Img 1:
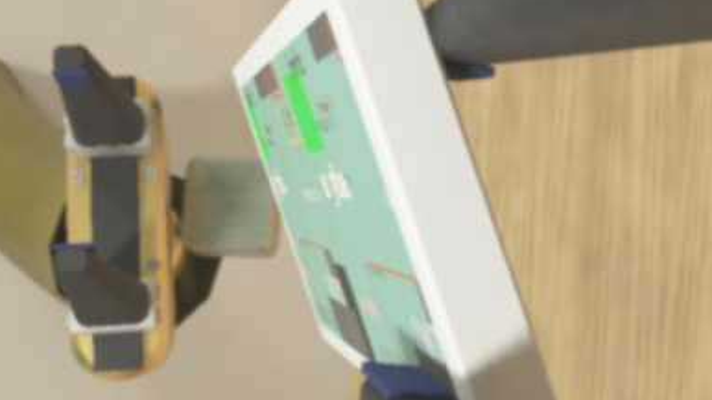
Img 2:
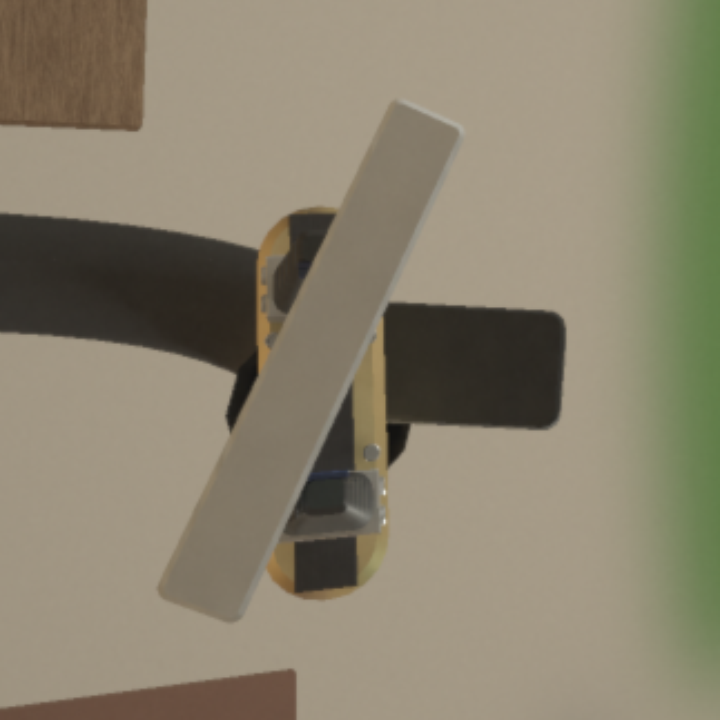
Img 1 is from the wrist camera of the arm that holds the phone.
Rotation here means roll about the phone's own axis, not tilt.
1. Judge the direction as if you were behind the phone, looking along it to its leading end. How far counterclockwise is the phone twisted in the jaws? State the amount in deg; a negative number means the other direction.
26
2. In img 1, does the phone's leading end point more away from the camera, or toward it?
Away
